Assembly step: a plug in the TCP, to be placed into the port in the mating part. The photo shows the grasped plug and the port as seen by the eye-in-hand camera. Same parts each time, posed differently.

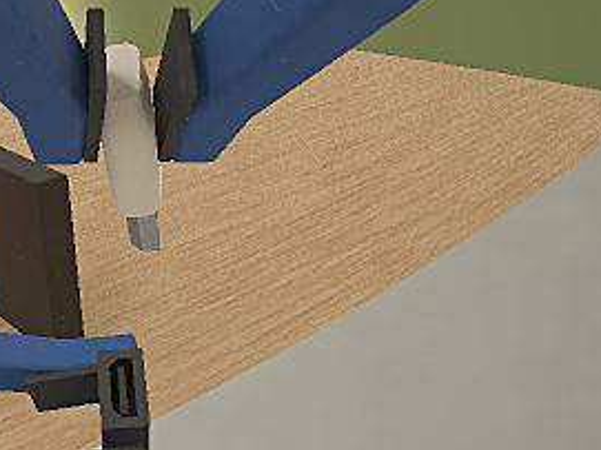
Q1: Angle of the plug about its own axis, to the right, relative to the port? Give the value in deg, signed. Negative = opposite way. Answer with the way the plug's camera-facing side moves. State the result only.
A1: -4.0

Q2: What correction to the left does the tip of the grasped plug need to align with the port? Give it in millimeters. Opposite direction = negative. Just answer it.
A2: 4.2

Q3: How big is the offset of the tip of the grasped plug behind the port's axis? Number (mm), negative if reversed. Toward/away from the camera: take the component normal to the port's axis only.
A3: 2.9

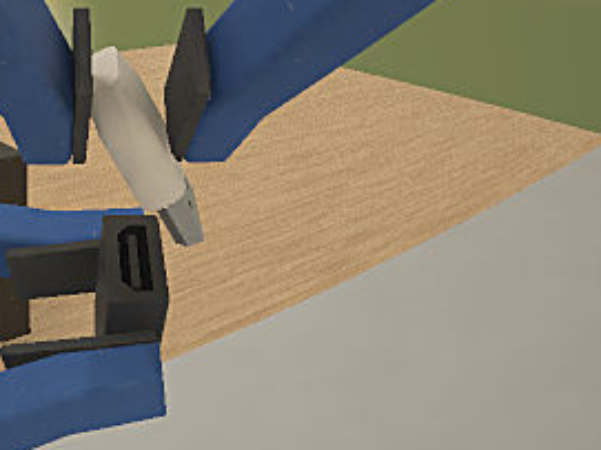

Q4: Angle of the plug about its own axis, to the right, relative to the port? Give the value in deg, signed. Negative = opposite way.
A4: 0.6

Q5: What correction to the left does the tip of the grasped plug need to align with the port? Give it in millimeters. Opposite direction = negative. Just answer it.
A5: 7.1

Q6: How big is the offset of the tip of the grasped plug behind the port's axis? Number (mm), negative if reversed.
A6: 4.8

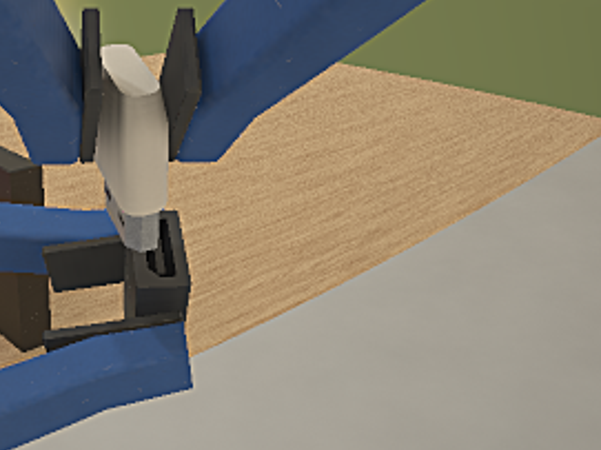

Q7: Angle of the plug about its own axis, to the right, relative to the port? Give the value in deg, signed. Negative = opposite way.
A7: 14.8

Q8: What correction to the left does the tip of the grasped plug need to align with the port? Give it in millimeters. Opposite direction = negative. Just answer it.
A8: -5.3

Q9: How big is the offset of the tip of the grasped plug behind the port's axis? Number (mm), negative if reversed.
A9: -6.4
